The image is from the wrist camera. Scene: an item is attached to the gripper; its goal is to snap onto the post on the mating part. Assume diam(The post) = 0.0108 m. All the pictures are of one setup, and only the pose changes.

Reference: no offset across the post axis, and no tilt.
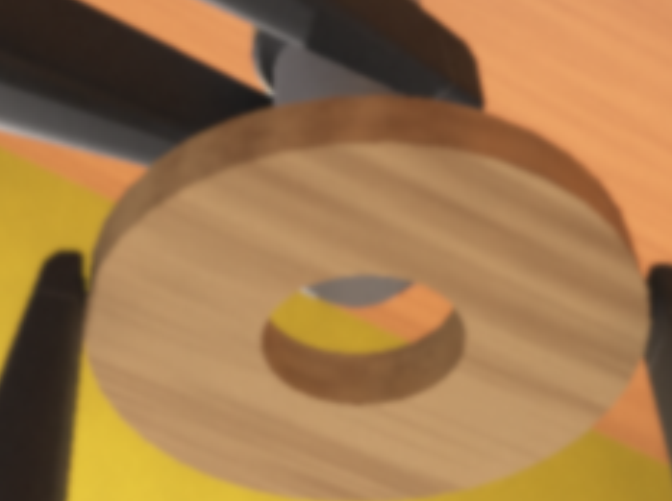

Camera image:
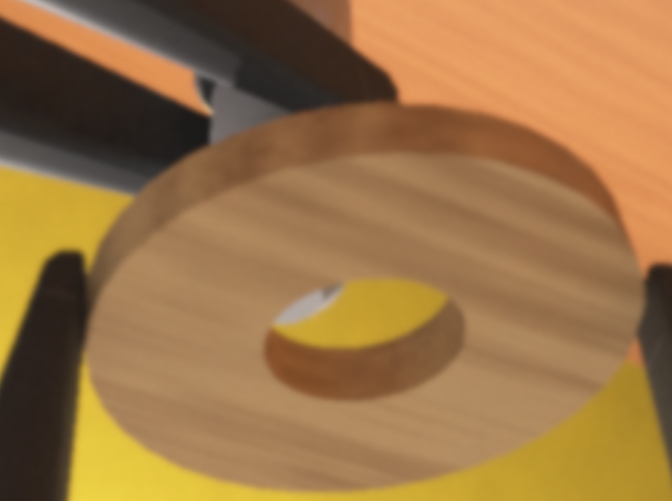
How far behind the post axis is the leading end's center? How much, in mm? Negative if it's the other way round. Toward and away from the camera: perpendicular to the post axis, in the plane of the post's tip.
-10

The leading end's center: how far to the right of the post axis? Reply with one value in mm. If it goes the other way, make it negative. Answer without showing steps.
+6

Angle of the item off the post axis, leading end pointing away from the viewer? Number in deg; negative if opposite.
+1
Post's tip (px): (275,296)
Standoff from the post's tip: 7 mm

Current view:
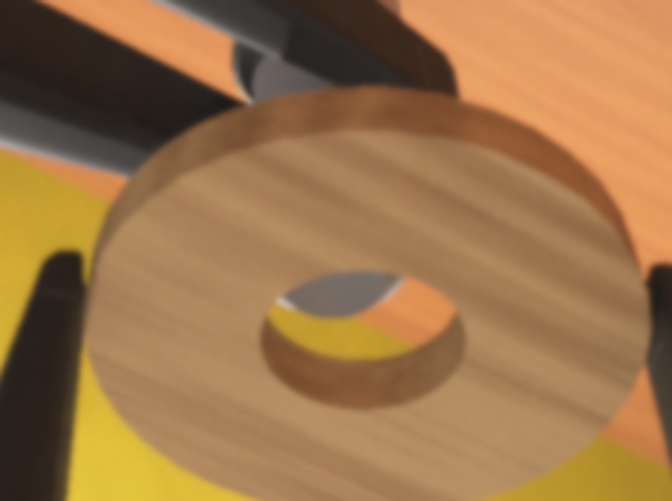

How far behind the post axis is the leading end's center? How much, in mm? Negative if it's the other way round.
-1

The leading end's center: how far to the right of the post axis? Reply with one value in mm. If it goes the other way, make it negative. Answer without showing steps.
+2

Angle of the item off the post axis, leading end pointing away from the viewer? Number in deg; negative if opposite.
+3
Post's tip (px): (333,285)
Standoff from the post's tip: 1 mm

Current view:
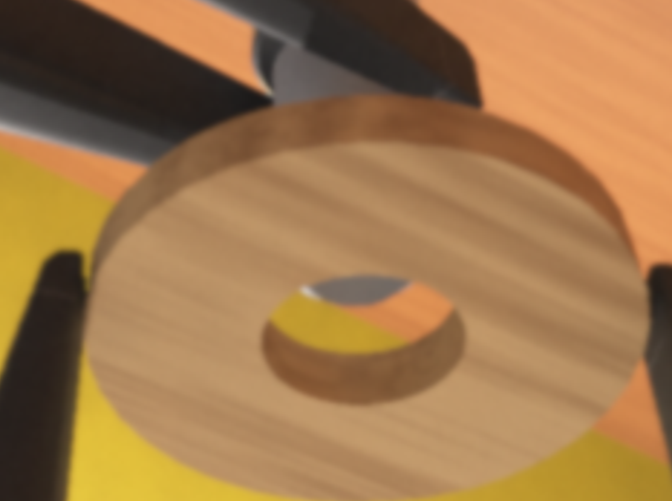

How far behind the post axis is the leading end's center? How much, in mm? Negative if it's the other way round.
0

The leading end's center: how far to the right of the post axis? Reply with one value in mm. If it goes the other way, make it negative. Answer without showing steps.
0

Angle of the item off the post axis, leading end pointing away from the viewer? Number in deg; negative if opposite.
0
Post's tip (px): (356,273)
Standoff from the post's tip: 2 mm

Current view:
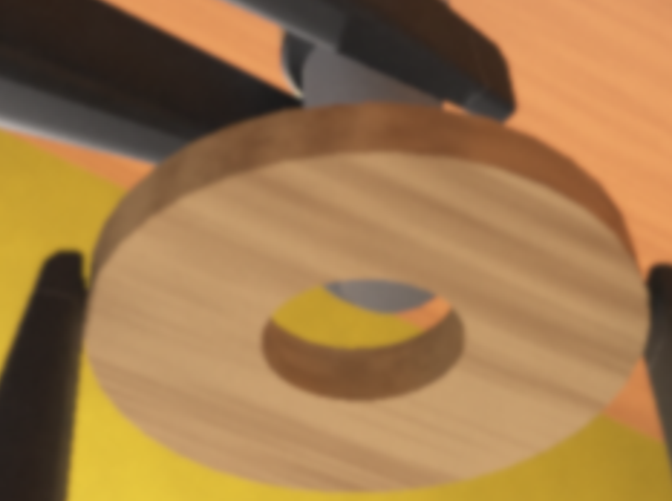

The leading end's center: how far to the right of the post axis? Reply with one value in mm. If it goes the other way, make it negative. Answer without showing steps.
-2

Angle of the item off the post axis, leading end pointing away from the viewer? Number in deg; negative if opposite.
-2
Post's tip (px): (391,280)
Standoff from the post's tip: 1 mm

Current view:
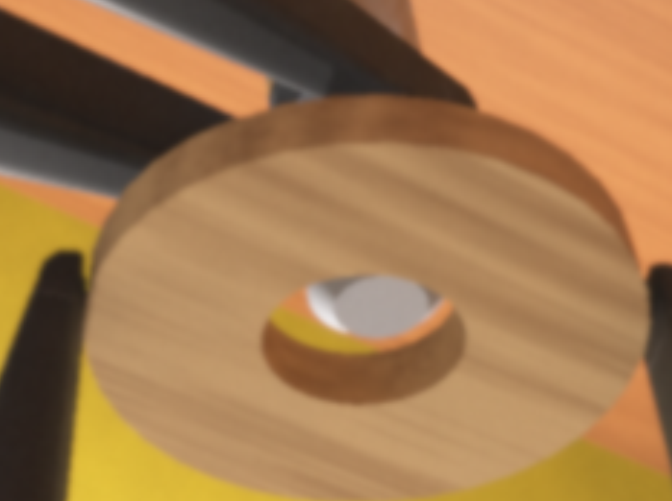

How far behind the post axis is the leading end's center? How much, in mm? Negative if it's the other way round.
-10

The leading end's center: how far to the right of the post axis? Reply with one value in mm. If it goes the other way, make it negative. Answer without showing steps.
-1
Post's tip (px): (380,307)
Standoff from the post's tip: 6 mm

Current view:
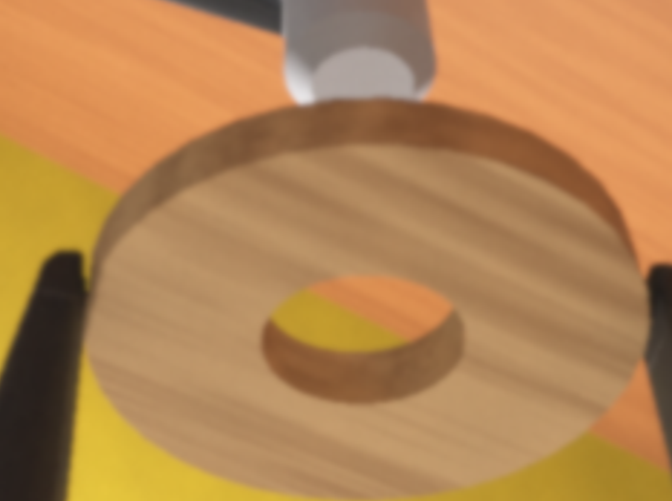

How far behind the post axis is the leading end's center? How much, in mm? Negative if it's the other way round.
+9

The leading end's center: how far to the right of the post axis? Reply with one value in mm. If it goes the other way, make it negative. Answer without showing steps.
-1

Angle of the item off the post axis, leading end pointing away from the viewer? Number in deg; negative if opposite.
-1
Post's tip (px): (362,86)
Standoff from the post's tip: 10 mm

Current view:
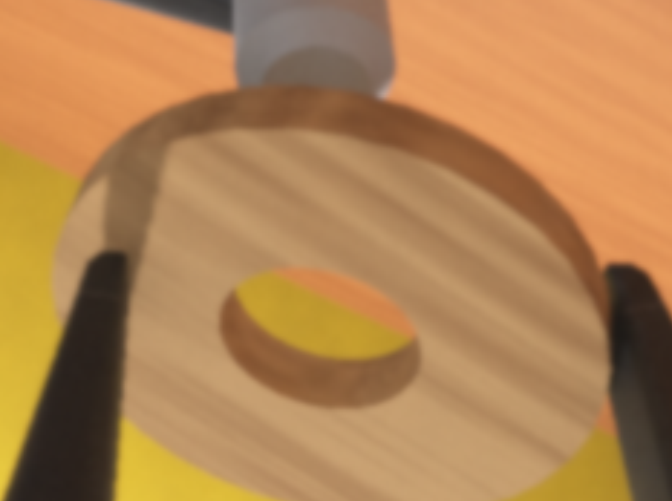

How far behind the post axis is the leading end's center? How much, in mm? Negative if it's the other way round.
+14

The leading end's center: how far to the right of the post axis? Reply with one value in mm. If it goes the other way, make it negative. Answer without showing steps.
0

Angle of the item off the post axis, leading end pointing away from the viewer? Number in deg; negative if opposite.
+2
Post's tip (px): (316,87)
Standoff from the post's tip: 5 mm
